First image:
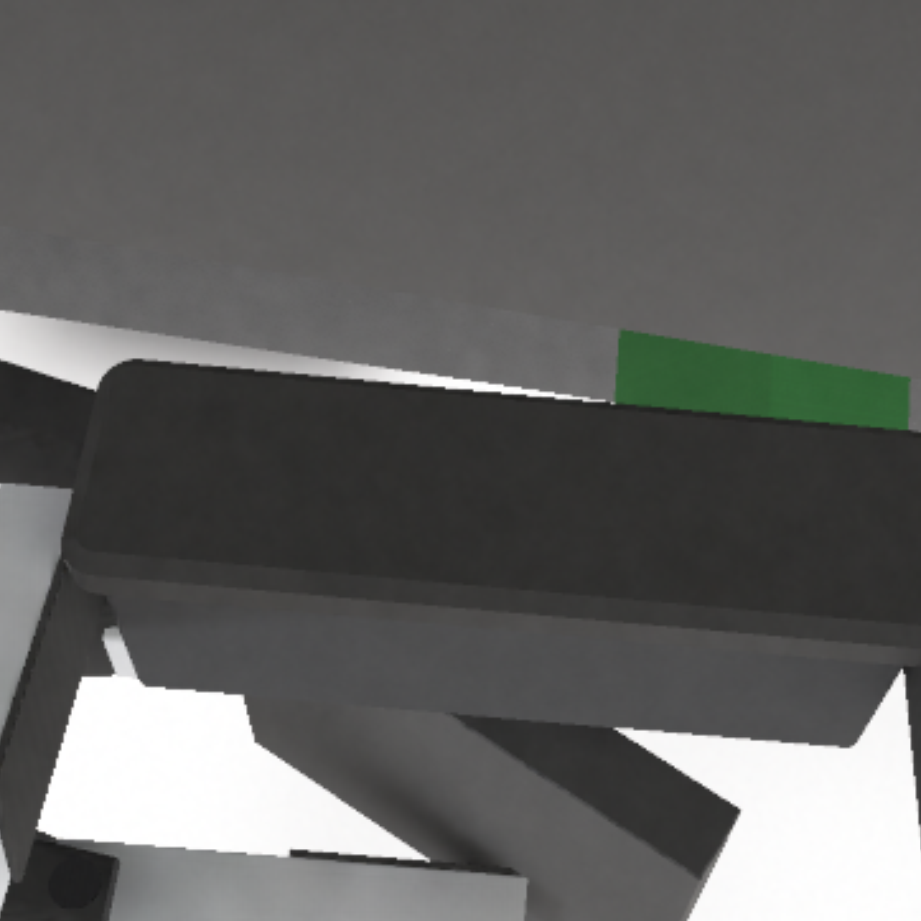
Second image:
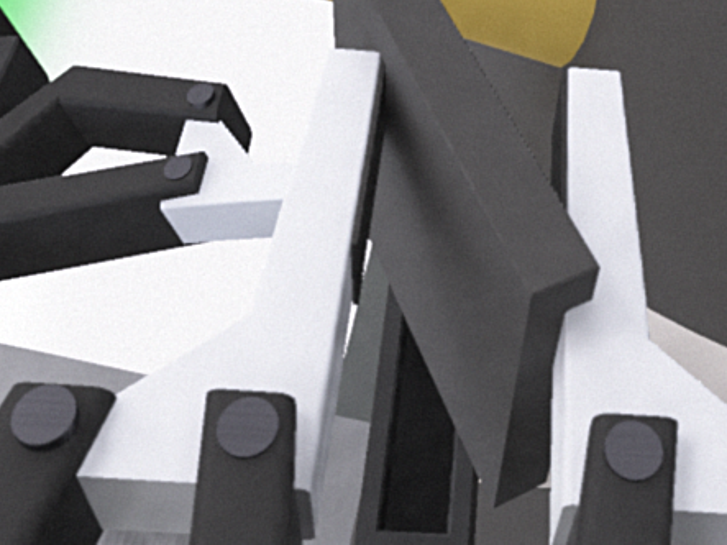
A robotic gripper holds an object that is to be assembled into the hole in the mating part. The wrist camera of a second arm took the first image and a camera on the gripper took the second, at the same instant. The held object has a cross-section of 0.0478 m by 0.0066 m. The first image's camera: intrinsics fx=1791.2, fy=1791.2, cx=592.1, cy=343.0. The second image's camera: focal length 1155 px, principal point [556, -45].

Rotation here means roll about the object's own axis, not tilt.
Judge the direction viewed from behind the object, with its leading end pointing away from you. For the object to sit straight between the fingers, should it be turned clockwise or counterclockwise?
Clockwise
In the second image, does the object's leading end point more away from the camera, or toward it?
Away
